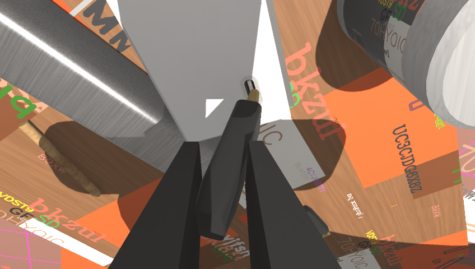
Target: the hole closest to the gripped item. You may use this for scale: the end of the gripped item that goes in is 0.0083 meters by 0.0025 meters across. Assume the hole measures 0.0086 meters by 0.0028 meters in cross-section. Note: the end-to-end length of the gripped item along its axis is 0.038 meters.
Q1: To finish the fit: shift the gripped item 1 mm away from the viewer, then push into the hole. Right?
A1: Not yet. Tilt the gripped item's rear end 18.1 degrees to the right, pivoting on its tip. Roll it 18.6 degrees anticlockwise, as seen from its rear end. Then make that move, and slide it straight in.
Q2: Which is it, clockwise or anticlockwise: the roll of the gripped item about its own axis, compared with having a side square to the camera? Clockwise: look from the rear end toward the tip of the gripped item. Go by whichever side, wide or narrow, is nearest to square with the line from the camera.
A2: anticlockwise
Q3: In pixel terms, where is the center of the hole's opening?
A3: (251, 92)
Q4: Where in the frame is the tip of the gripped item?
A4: (254, 101)
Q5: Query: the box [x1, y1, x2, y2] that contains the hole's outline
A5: [244, 79, 258, 104]
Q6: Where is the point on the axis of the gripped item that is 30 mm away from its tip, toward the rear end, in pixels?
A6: (221, 191)
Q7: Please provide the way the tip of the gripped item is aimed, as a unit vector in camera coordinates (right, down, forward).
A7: [0.26, -0.67, 0.70]
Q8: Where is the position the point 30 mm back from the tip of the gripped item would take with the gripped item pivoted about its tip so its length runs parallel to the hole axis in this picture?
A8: (270, 186)
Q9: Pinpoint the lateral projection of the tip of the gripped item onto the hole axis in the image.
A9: (254, 104)
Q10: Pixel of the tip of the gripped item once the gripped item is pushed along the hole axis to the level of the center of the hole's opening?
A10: (251, 88)
